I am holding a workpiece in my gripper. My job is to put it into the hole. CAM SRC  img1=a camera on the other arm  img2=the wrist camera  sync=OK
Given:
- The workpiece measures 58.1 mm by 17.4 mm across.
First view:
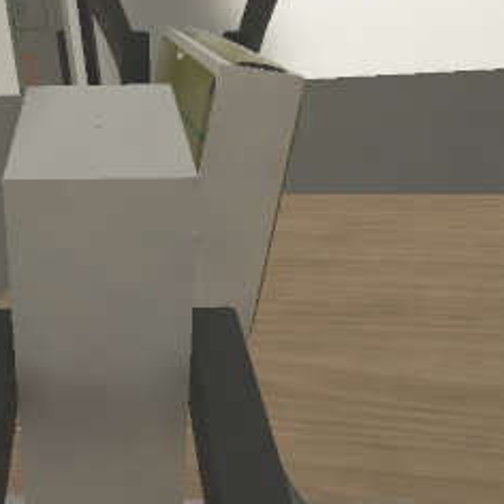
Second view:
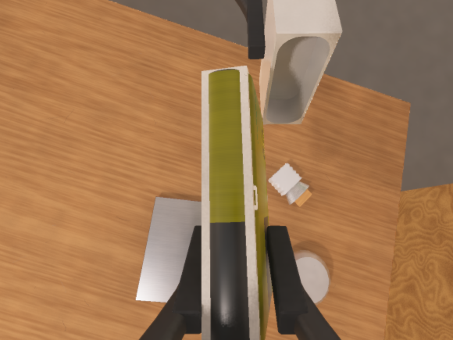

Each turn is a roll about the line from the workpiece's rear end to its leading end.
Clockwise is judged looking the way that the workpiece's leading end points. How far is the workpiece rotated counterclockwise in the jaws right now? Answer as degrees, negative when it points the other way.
10
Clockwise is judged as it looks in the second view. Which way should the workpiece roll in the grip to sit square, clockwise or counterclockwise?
Clockwise
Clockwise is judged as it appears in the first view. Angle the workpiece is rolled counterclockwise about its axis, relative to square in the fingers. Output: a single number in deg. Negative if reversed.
-10
